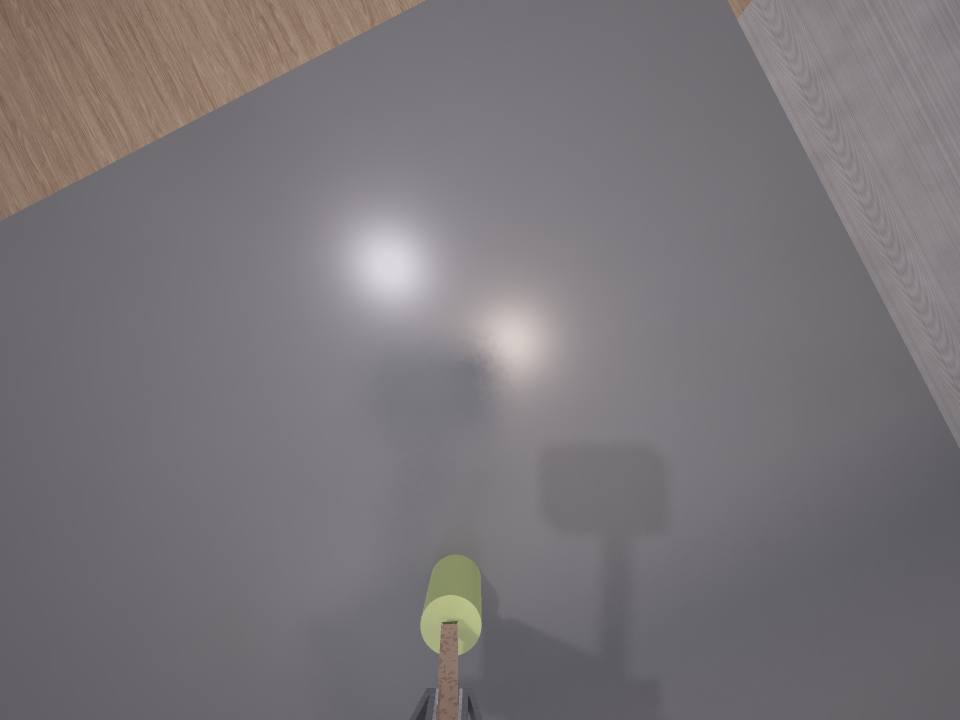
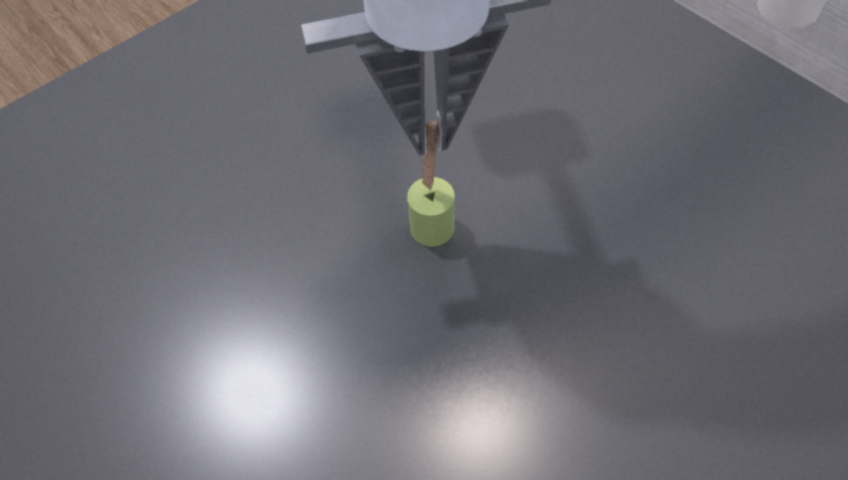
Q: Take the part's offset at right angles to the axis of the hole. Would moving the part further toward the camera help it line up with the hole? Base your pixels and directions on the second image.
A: Yes
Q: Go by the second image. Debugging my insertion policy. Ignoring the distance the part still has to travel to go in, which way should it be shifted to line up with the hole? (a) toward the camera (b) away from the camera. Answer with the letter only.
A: a
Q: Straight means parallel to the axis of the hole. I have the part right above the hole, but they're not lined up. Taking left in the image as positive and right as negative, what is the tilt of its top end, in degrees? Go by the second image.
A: -3.7°
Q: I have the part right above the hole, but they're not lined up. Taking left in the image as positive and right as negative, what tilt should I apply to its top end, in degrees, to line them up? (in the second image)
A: 3.7°
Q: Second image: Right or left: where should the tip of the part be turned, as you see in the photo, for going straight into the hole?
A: right
